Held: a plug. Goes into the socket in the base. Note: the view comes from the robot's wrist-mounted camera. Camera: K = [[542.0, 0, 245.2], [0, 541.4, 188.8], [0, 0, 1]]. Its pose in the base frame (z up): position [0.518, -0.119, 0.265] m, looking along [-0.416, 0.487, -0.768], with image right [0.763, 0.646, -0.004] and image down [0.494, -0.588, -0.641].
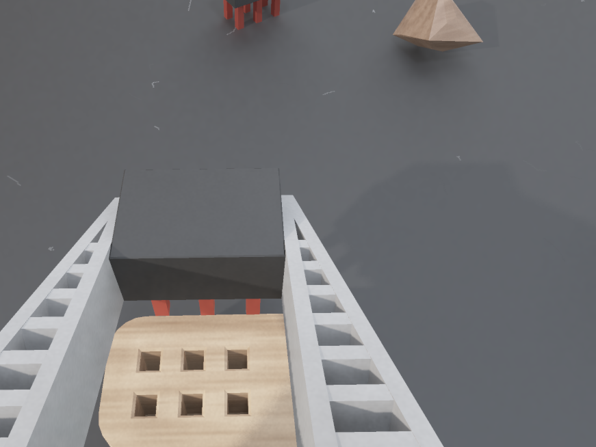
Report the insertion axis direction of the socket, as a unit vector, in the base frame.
[0.00, 0.00, -1.00]
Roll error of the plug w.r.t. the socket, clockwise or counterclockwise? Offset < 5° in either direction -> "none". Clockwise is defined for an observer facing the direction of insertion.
none
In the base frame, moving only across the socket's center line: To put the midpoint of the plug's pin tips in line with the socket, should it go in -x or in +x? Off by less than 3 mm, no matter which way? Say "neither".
+x
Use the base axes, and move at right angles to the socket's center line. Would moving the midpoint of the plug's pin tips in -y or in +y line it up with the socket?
-y
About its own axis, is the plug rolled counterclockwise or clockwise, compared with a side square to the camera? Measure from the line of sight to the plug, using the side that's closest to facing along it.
Clockwise
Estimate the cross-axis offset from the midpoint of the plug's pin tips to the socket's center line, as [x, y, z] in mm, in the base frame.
[10.2, -18.3, 0.0]
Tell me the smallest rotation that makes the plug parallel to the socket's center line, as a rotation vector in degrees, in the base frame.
[0, 0, 0]
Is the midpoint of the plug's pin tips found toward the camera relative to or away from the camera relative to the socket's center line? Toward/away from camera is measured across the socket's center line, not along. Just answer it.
Away
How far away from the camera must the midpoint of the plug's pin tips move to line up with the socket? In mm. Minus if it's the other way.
-19.4
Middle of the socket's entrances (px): (192,380)
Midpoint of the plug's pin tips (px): (208,289)
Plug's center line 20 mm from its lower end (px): (204,248)
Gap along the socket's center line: 12.7 mm
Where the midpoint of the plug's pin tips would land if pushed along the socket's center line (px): (211,310)
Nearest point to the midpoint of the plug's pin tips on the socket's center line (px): (188,361)
